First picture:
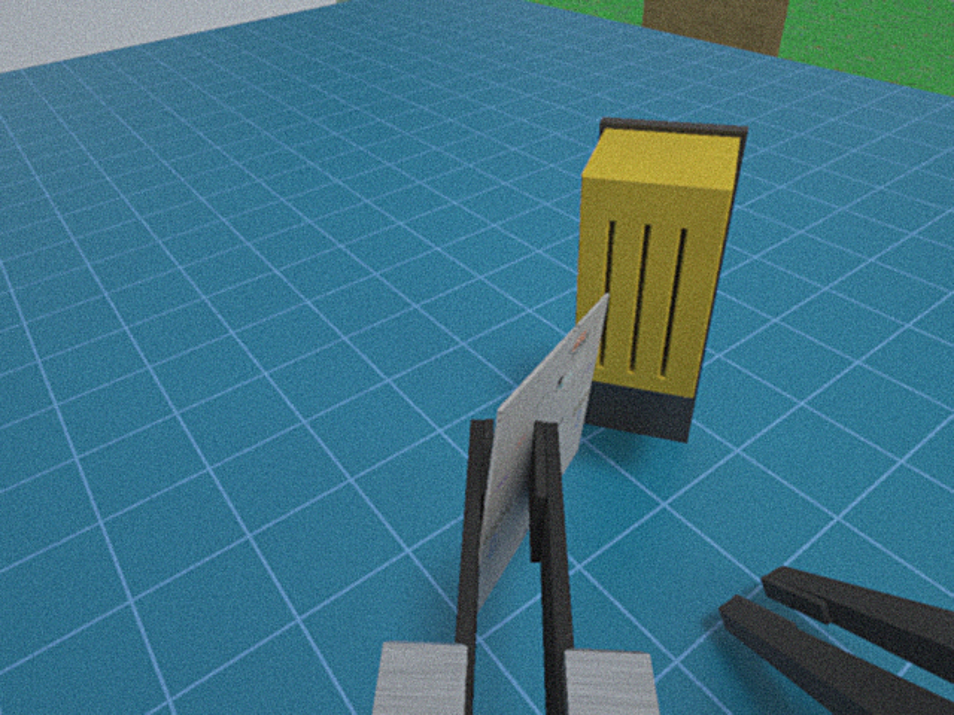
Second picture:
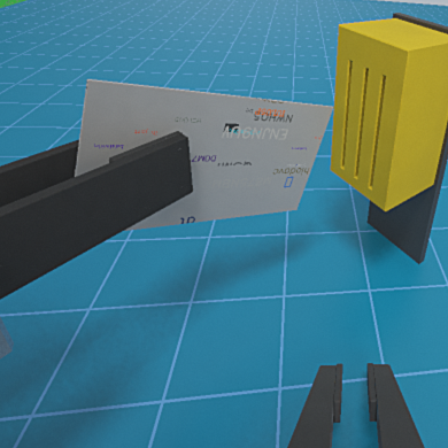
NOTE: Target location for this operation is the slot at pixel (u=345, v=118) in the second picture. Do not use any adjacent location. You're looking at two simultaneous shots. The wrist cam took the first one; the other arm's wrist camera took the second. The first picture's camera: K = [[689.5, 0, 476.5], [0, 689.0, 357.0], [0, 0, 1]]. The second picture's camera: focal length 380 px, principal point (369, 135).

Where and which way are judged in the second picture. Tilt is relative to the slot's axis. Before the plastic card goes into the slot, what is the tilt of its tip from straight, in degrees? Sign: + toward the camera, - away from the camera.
-6.9°
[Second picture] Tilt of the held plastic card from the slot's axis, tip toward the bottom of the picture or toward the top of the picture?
Down
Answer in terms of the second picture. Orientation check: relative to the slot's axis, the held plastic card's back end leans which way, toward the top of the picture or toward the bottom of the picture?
Up
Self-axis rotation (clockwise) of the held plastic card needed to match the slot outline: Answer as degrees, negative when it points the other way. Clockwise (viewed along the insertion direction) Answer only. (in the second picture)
-3.6
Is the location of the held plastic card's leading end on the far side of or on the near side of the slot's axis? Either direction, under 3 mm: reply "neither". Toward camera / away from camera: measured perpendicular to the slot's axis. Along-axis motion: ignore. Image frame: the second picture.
Far side
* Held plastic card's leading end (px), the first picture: (591, 375)
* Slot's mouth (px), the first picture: (605, 300)
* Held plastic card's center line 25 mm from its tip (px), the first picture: (568, 407)
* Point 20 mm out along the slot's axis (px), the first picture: (592, 337)
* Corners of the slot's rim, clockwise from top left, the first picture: (608, 223), (614, 224), (603, 365), (598, 365)
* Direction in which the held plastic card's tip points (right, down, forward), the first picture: [0.40, -0.34, 0.85]
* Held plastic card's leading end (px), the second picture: (314, 160)
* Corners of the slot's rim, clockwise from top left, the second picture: (348, 62), (351, 63), (343, 167), (341, 165)
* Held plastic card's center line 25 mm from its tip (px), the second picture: (264, 161)
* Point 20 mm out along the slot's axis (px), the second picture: (310, 129)
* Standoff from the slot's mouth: 17.4 mm
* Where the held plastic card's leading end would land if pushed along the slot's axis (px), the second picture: (343, 149)
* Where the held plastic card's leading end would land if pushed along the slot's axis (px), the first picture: (602, 342)
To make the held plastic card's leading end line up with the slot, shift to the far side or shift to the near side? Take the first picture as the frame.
Near side
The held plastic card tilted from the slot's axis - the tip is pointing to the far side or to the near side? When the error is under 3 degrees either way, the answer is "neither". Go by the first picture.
Far side
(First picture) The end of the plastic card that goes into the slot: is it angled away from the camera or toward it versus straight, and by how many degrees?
Away from the camera, 16.1°
